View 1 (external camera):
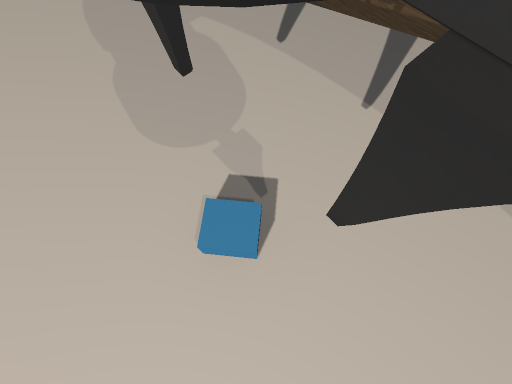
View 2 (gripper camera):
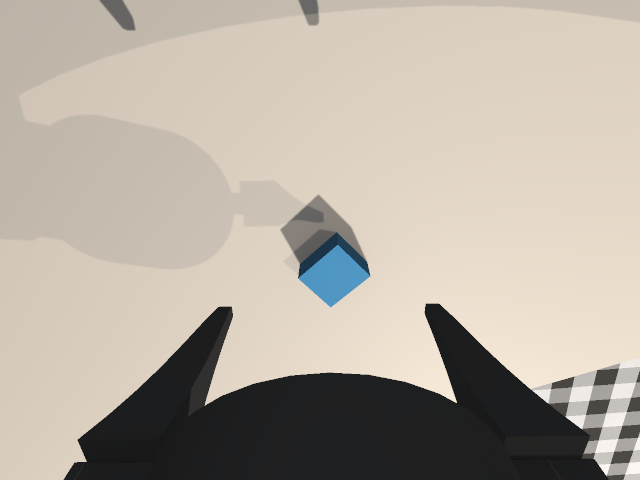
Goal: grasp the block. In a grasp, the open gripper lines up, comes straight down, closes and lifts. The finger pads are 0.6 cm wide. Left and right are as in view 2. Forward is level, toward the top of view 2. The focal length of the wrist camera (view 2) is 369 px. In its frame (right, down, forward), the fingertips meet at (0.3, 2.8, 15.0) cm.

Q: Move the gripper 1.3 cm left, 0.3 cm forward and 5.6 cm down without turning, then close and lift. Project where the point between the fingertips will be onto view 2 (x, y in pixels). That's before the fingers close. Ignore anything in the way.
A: (302, 244)

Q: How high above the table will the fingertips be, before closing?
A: 2.2 cm

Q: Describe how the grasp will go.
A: The fingers miss it, and close on air.

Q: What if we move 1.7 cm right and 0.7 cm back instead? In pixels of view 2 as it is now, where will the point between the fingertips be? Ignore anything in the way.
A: (368, 324)

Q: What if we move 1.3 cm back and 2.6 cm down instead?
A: (327, 300)
